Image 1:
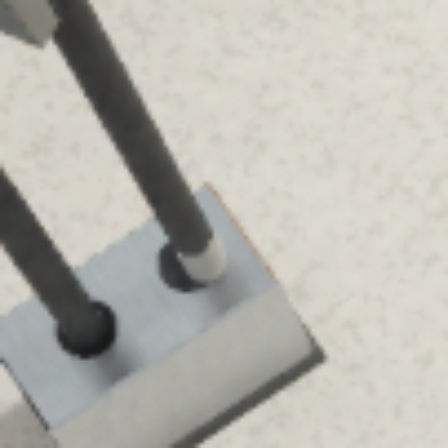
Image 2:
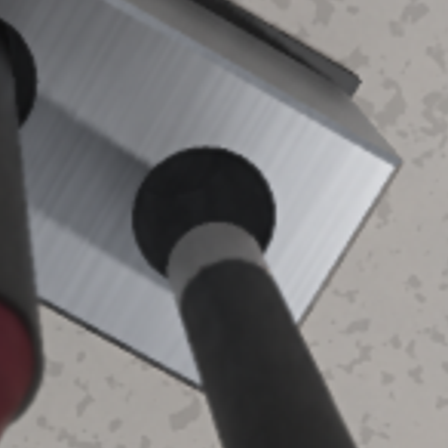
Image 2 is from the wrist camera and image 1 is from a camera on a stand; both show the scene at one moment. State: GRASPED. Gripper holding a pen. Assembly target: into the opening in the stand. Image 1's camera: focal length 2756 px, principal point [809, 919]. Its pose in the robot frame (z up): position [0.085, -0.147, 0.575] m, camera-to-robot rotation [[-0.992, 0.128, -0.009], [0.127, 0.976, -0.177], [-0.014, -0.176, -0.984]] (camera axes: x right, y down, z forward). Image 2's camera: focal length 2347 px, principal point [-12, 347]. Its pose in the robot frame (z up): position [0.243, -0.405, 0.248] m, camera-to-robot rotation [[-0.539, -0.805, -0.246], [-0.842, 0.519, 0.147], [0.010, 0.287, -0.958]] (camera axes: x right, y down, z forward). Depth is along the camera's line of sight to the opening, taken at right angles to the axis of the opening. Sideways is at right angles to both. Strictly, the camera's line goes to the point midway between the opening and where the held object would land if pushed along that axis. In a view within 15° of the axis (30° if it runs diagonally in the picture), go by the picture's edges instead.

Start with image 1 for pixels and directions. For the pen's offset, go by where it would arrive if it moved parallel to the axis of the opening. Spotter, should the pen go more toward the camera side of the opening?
No

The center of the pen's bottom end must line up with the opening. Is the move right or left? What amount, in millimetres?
Left, 3.2 mm

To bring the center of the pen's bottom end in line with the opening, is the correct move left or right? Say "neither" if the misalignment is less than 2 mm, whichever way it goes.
Left
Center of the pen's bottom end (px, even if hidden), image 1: [206, 263]
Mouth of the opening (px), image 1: [188, 262]
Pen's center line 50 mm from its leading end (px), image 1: [145, 154]
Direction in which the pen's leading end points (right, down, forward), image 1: [0.01, 0.18, 0.98]
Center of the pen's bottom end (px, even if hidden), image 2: [215, 267]
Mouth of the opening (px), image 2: [204, 217]
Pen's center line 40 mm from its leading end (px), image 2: [270, 406]
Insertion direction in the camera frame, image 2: [-0.01, -0.29, 0.96]
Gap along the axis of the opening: 1.4 mm
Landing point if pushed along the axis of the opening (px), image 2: [213, 263]
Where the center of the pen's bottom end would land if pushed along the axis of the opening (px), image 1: [208, 266]

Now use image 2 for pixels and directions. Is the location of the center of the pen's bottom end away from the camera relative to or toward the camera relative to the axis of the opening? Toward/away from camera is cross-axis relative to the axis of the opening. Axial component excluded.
Away

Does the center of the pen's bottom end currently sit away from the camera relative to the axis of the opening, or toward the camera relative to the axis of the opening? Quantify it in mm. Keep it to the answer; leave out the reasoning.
Away, 4.3 mm
